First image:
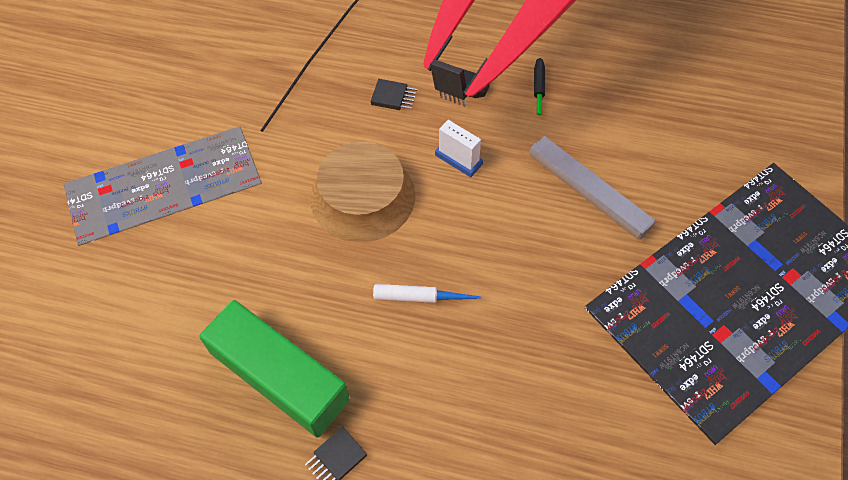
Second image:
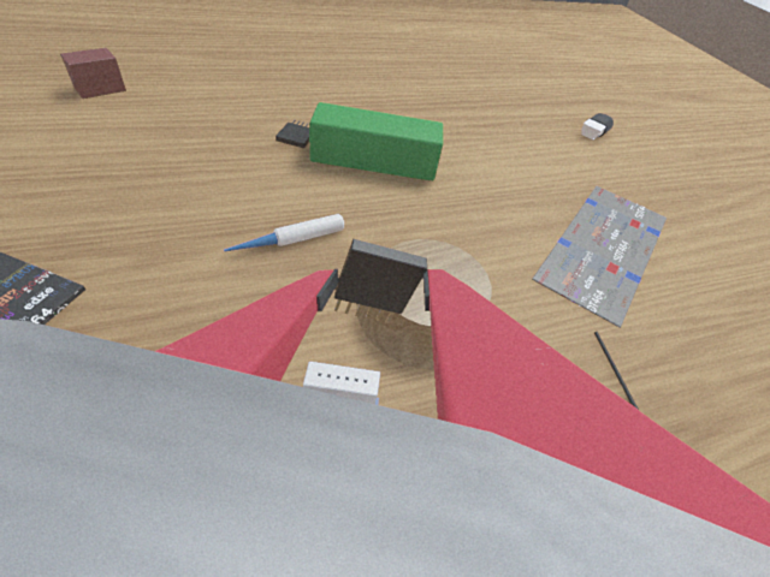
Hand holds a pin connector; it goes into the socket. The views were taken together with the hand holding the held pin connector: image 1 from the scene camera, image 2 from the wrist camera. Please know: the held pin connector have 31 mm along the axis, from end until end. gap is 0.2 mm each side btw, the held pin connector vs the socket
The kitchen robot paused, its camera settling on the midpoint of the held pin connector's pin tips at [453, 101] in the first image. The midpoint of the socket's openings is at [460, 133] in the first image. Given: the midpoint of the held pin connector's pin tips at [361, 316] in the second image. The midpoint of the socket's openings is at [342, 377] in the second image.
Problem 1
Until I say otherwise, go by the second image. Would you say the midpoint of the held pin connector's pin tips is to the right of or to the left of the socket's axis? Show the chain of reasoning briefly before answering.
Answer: Bottom at [361, 316], socket at [342, 377]
Gap along the axis ≈ 34.8 mm
Pushed straight in, it lands at [354, 370]
Its miss has a component of 11.3 px to the right
Scale that way ≈ 2.62 px/mm
Offset = 11.3 / 2.62 = 4.3 mm
Final answer: right

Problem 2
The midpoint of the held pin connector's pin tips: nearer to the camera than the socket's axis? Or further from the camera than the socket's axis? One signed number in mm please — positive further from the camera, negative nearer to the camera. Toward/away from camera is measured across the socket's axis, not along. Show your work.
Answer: The second image: bottom at [361, 316], socket at [342, 377]
The first image: bottom at [453, 101], socket at [460, 133]
Let g be the gap along the axis, d the offset away from the second image's camera, and s the offset to the right in the second image
s ≈ 4.3 mm
In the second image it looks 20.2 mm out along the axis: 0.49 g + 0.87 d - 0.02 s = 20.2
In the first image it looks 20.0 mm out along the axis: 0.6 g - 0.69 d + 0.41 s = 20.0
Solving: g = 34.7 mm, d = 3.8 mm
Final answer: 3.8
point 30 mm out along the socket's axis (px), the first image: [461, 105]
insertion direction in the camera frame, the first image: [0.01, 0.48, 0.88]
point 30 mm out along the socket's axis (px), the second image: [346, 332]
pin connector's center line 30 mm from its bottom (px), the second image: [390, 254]
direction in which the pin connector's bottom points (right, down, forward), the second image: [-0.31, 0.62, 0.72]
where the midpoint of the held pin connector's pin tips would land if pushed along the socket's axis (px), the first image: [451, 134]
